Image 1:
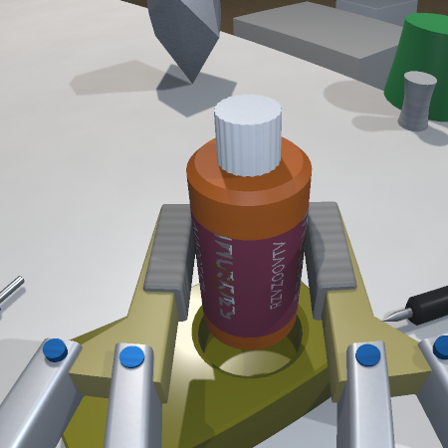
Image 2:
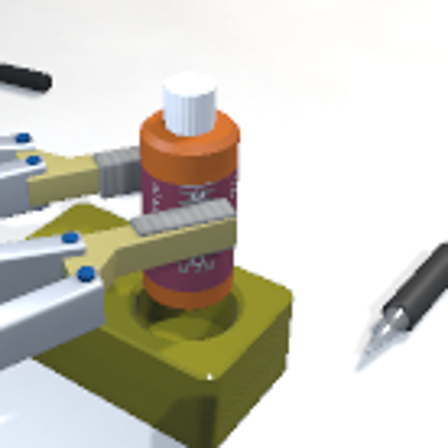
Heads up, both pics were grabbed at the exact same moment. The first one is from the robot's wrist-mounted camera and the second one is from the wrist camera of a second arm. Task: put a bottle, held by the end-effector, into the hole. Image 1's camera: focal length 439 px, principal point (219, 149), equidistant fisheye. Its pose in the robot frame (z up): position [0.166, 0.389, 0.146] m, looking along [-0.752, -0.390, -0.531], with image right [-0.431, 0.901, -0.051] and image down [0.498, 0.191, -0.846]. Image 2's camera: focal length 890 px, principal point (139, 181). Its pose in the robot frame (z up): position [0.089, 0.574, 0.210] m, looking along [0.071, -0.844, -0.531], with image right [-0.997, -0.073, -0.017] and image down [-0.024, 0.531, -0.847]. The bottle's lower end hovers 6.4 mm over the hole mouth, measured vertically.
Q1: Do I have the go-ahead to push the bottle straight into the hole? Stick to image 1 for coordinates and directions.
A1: Yes. It's lined up and straight, so slide it straight in.
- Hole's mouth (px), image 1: (250, 327)
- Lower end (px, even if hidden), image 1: (250, 315)
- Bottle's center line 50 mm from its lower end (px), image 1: (249, 181)
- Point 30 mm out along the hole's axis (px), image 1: (250, 263)
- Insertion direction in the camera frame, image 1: [0.05, 0.85, 0.53]
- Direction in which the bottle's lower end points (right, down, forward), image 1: [0.05, 0.85, 0.53]
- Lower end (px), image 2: (187, 285)
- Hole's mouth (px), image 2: (186, 301)
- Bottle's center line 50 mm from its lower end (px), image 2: (189, 144)
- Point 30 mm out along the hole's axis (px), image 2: (187, 222)
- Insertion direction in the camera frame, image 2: [0.02, 0.85, 0.53]
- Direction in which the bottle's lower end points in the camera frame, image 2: [0.02, 0.85, 0.53]
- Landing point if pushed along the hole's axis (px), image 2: (187, 301)
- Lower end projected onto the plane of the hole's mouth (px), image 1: (250, 326)
